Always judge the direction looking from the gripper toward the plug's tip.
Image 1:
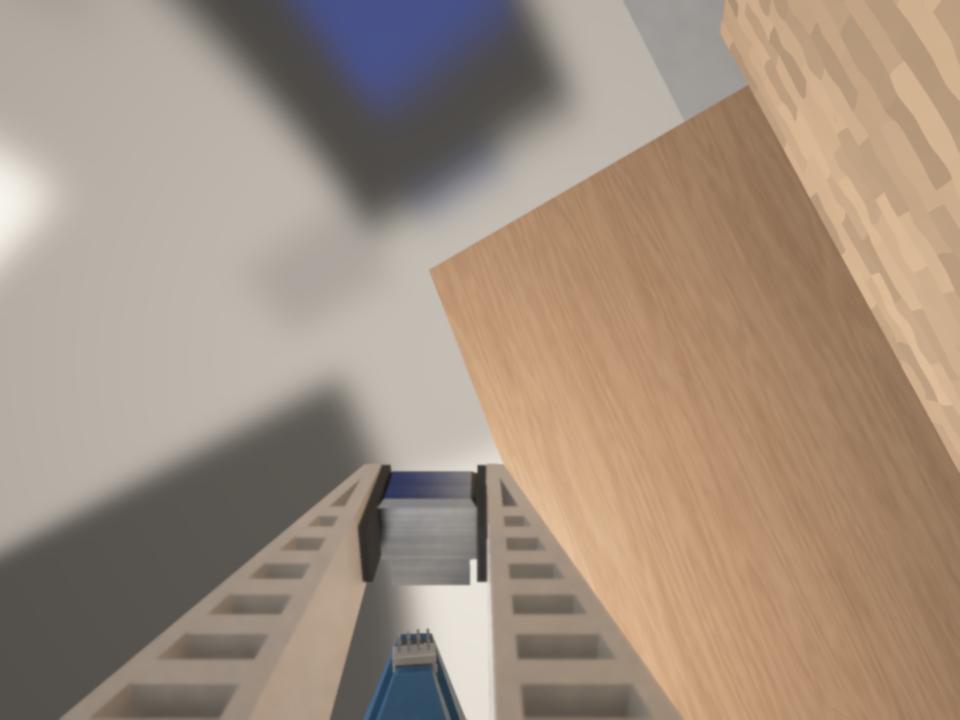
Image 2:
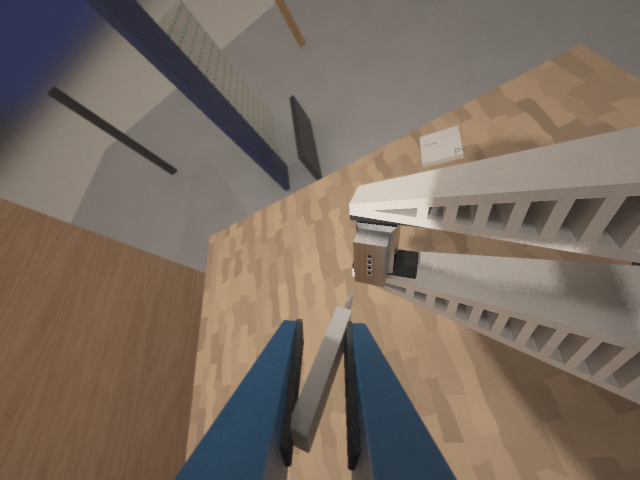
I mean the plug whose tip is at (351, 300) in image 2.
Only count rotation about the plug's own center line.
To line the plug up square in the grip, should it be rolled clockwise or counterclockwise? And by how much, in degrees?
clockwise, 1 deg
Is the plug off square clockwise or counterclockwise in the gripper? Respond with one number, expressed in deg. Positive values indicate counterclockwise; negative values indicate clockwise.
1
